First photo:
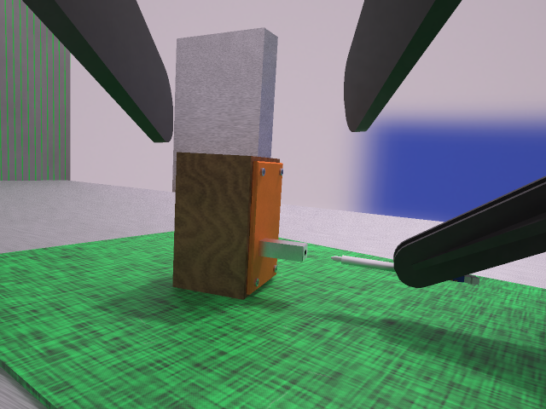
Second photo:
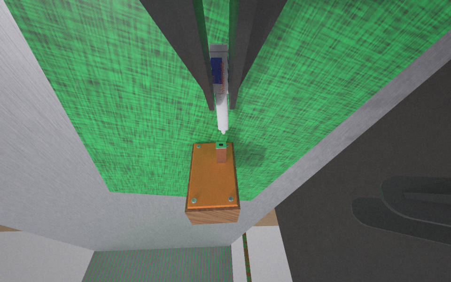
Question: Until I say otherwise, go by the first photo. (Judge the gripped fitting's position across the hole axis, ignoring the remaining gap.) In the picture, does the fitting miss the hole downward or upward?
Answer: It misses downward in the picture.

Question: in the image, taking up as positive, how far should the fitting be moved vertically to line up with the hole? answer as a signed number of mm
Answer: +1 mm

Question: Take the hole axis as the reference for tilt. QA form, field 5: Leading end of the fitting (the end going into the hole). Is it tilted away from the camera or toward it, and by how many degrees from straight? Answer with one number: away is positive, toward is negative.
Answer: -2.6°

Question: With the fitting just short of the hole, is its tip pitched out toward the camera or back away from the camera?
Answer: Out toward the camera

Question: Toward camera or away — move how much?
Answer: 2 mm away from the camera.

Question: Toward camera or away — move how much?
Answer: 2 mm away from the camera.

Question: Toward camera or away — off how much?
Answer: 2 mm toward the camera.
